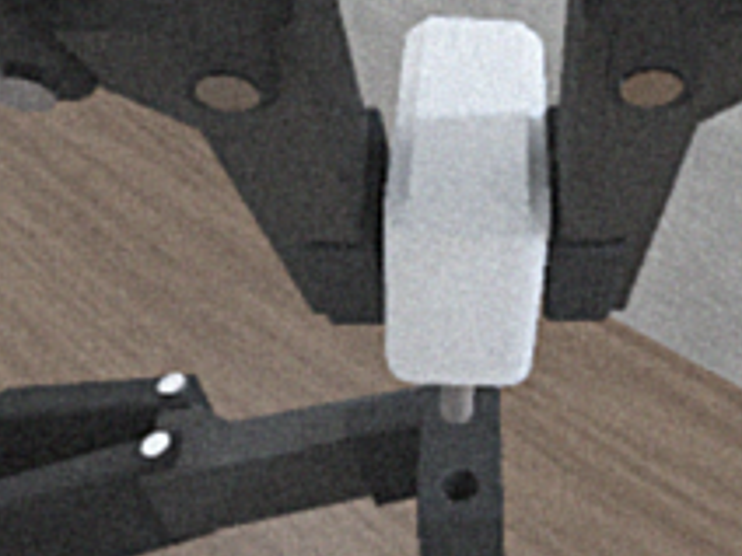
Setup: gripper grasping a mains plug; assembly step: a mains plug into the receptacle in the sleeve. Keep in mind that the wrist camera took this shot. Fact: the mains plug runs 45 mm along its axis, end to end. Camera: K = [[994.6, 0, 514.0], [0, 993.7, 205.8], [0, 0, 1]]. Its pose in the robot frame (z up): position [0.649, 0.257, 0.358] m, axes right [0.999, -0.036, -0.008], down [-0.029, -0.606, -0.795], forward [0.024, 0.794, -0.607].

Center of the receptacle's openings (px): [461, 432]
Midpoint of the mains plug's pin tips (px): [458, 356]
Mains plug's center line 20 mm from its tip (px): [463, 258]
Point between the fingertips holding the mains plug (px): [469, 255]
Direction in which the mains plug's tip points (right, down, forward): [-0.07, 0.73, 0.68]
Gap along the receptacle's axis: 11 mm
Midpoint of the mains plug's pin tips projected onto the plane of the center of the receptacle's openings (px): [461, 413]

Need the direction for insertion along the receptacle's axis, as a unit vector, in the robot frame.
[0.00, -0.06, -1.00]

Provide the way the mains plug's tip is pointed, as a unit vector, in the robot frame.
[-0.08, 0.10, -0.99]

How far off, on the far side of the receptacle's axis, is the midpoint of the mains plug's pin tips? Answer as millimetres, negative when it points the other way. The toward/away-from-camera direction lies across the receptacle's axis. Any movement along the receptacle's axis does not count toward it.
+4

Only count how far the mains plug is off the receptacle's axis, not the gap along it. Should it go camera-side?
Yes.

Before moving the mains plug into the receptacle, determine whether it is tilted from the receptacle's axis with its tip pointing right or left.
Left

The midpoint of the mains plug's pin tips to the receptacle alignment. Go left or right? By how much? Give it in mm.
0 mm

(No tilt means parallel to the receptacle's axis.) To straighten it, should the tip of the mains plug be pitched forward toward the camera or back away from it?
The tip should be pitched forward toward the camera.

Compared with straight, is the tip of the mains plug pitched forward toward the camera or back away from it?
The tip is pitched back away from the camera.

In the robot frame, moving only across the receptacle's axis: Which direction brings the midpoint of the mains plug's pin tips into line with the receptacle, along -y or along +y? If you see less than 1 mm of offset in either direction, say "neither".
-y
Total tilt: 10°
